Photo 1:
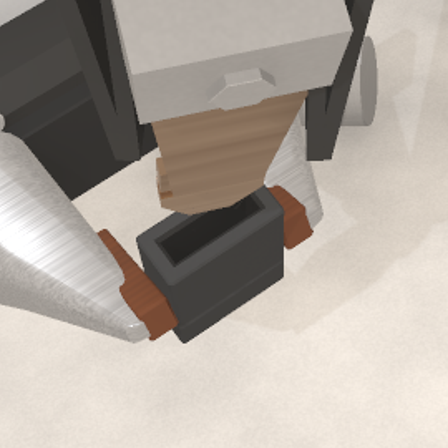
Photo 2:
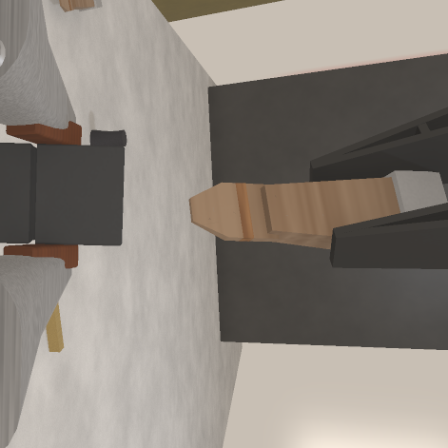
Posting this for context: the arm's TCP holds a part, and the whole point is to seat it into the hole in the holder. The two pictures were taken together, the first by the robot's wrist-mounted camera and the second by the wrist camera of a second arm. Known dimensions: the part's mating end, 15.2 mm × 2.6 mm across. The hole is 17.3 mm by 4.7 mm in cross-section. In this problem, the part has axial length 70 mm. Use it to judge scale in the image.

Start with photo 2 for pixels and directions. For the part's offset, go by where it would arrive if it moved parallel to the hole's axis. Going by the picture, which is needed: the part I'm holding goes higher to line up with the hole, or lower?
higher
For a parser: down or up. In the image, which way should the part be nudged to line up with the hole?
up
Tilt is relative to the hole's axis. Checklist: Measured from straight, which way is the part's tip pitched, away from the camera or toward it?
The tip is pitched 8° toward the camera.
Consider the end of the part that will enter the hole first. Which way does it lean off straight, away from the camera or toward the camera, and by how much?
Toward the camera, 8°
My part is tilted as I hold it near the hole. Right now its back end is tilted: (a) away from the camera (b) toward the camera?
a
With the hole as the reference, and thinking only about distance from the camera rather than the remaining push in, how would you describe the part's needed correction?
Closer to the camera
